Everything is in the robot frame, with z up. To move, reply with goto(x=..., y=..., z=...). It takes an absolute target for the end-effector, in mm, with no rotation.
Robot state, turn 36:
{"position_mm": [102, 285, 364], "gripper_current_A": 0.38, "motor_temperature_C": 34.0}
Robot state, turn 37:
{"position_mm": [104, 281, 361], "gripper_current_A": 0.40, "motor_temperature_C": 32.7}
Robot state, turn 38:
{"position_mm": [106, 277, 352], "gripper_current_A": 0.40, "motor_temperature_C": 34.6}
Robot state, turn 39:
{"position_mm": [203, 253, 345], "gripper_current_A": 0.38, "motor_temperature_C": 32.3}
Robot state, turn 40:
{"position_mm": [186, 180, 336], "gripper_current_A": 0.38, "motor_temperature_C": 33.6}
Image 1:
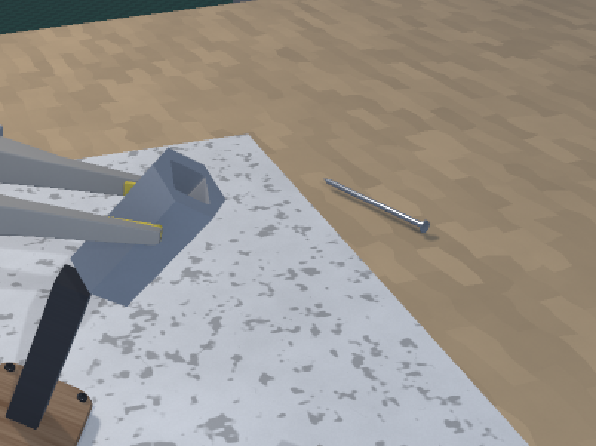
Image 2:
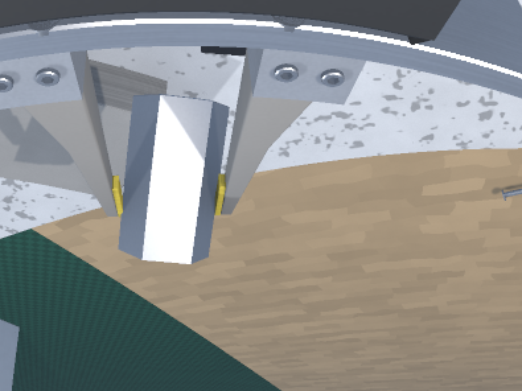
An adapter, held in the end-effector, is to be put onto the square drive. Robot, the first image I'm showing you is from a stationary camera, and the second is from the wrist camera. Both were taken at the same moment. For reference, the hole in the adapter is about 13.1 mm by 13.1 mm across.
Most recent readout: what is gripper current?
0.38 A
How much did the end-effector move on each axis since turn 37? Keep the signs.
[82, -101, -25]
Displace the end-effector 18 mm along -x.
goto(x=168, y=180, z=336)
